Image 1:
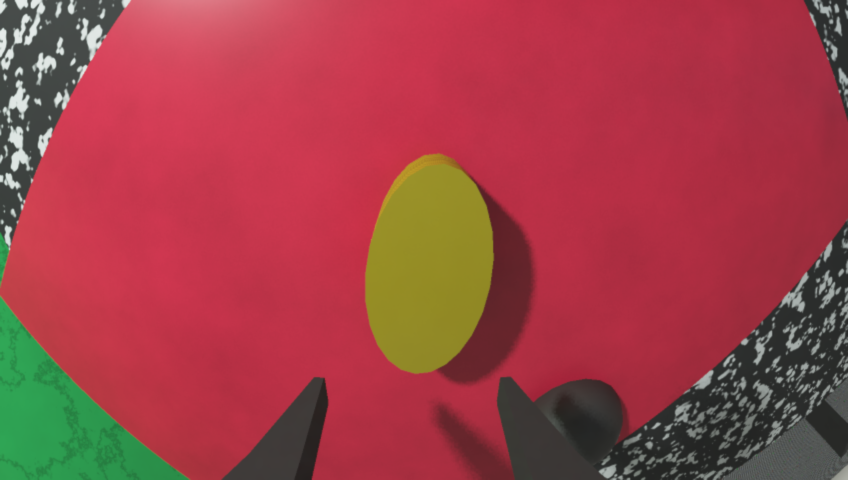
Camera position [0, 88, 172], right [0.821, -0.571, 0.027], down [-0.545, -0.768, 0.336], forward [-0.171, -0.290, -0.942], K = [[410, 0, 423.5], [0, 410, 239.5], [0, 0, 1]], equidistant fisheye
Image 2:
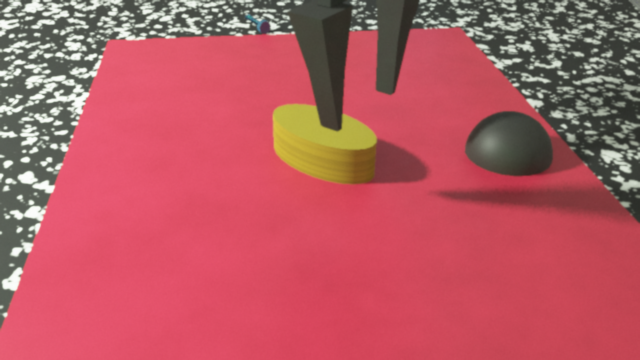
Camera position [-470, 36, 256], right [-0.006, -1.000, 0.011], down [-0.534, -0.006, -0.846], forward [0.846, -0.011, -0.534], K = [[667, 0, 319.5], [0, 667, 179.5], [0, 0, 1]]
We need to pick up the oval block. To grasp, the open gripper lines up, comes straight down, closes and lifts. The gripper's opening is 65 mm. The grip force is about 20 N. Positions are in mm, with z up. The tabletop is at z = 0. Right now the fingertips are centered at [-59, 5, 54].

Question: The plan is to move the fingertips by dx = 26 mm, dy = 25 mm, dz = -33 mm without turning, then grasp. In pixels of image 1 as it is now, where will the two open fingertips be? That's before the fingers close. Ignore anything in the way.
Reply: [347, 269] and [506, 269]

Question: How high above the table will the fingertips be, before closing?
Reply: 21 mm

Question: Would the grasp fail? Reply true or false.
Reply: false
